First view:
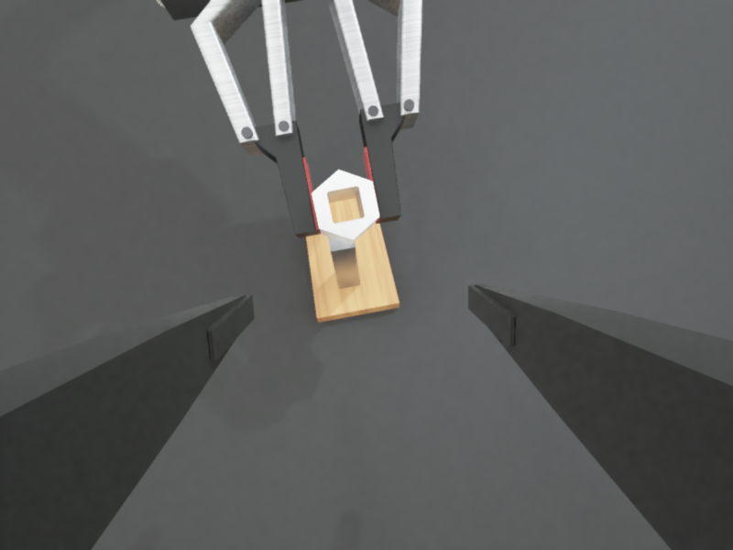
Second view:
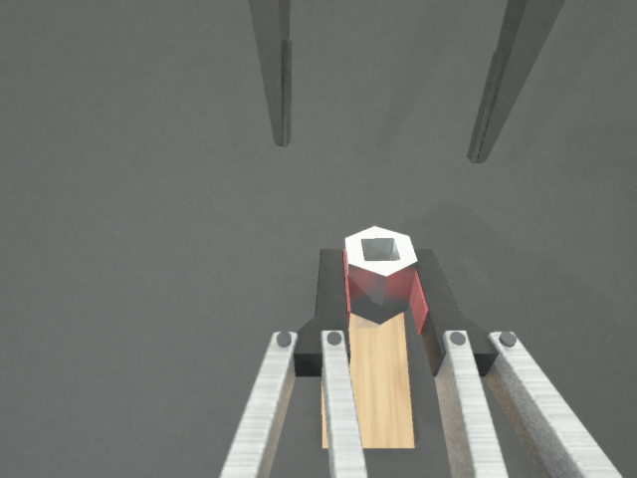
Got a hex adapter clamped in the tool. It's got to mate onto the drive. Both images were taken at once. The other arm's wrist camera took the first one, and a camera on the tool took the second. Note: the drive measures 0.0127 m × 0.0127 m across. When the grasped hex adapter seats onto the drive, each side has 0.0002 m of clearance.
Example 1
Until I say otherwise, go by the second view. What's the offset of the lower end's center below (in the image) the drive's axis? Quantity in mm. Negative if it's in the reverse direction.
0.1
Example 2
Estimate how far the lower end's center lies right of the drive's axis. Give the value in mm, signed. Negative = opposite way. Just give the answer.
-3.7
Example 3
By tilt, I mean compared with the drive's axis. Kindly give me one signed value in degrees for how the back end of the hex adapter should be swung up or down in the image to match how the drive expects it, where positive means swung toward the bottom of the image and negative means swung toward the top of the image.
+31°
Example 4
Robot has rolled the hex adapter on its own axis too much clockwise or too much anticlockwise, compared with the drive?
anticlockwise
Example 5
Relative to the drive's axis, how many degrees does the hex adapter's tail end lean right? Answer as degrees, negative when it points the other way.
-1
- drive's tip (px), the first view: [341, 239]
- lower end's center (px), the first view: [344, 214]
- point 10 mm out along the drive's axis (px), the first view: [338, 226]
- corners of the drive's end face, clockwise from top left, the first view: [326, 231], [351, 226], [355, 247], [330, 251]
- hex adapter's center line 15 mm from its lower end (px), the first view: [345, 209]
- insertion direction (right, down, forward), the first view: [0.05, 0.50, 0.86]
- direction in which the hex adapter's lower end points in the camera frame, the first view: [-0.07, 0.00, 1.00]
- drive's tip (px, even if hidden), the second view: [376, 305]
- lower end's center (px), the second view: [374, 297]
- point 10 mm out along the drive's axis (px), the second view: [380, 301]
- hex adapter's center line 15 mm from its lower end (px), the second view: [377, 271]
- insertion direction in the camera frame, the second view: [0.01, 0.35, 0.94]
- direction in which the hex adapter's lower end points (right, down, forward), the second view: [0.02, 0.78, 0.63]
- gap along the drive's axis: 18.3 mm
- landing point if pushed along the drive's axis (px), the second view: [369, 305]
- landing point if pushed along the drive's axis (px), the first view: [348, 237]
